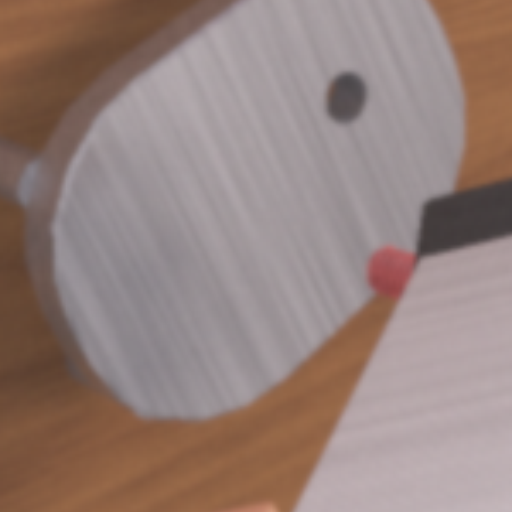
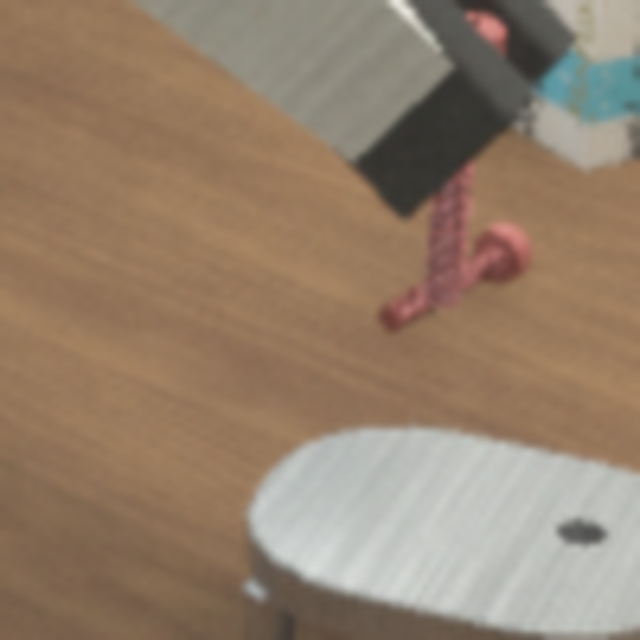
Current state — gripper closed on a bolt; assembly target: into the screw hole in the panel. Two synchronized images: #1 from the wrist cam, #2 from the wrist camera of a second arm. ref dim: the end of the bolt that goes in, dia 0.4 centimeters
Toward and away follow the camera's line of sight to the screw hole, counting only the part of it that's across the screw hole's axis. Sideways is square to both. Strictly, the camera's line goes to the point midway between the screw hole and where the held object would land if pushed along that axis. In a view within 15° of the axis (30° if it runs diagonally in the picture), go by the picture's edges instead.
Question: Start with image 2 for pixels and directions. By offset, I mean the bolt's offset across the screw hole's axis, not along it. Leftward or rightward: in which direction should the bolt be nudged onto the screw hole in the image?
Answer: Rightward
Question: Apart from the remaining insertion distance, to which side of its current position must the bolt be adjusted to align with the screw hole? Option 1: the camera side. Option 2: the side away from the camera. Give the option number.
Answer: 1
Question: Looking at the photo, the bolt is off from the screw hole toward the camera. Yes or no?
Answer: No
